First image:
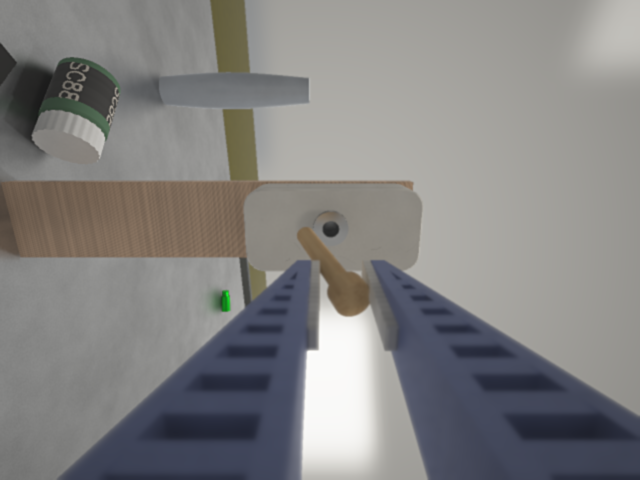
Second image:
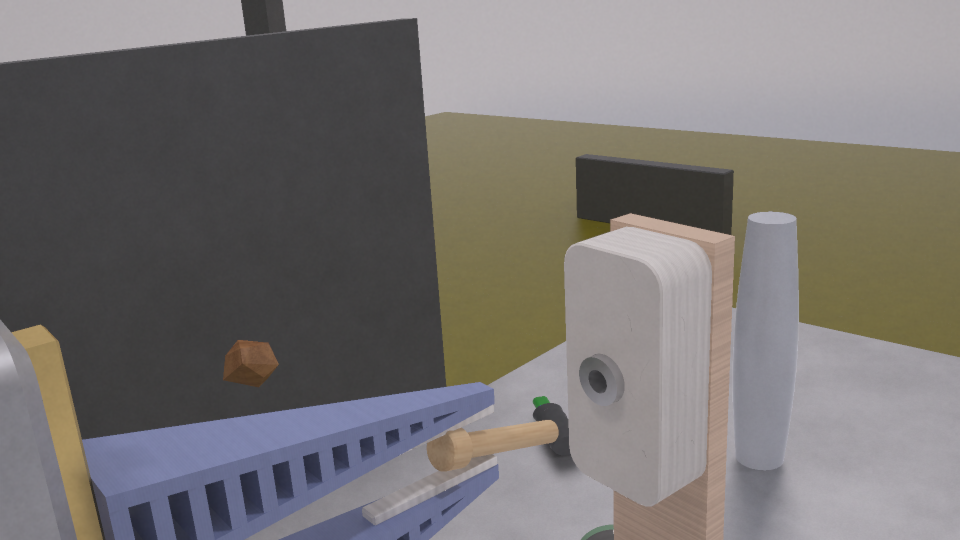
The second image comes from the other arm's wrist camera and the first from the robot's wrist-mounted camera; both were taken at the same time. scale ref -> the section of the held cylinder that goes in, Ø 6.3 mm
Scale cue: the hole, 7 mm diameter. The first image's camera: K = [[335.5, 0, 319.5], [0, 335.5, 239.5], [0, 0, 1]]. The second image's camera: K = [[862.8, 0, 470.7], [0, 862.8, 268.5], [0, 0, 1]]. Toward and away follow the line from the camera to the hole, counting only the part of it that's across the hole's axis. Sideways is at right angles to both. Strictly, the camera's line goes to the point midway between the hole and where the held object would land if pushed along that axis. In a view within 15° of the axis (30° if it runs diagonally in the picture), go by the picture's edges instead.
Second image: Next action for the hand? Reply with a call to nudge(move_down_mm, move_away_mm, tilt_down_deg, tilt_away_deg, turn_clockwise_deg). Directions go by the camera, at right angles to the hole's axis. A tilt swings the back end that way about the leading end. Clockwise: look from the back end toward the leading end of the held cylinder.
nudge(-6.6, -7.9, 10, 18, 0)

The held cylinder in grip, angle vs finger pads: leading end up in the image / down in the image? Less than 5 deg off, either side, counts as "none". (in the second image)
Down

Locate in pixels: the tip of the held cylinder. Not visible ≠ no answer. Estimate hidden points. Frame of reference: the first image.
(304, 234)

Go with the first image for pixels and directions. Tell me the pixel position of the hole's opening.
(330, 229)

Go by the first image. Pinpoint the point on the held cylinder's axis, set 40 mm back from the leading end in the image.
(347, 291)

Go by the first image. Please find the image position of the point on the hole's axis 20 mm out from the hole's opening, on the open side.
(332, 243)

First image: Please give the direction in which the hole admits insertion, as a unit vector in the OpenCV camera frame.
[0.00, -0.28, 0.96]

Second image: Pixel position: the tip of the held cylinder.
(551, 430)

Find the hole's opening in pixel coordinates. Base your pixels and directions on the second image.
(597, 381)

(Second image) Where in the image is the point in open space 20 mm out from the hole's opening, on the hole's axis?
(546, 405)

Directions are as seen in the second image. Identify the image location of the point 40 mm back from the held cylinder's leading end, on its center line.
(453, 448)

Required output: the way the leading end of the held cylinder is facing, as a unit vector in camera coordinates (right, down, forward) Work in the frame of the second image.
[0.66, 0.04, 0.75]

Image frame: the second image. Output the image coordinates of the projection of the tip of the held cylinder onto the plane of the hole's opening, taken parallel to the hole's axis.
(592, 410)

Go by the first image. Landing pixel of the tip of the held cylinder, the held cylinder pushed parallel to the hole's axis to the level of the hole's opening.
(306, 223)

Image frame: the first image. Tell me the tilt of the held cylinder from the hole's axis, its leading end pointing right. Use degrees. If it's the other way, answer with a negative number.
-19
